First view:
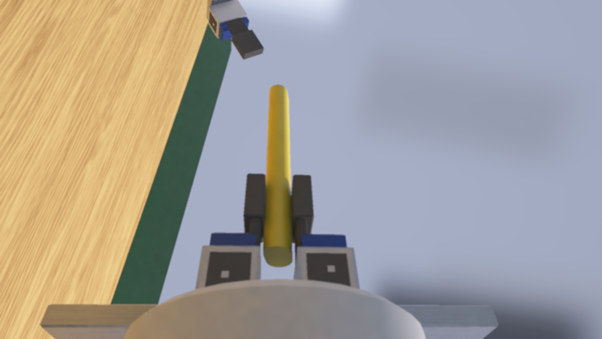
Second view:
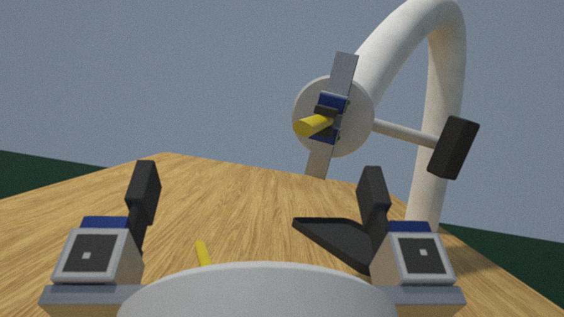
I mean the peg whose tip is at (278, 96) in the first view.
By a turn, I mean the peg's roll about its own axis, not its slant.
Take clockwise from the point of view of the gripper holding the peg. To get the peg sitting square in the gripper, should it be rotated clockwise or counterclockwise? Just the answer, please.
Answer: Clockwise
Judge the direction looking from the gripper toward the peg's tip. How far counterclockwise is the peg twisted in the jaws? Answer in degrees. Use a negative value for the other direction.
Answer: 12
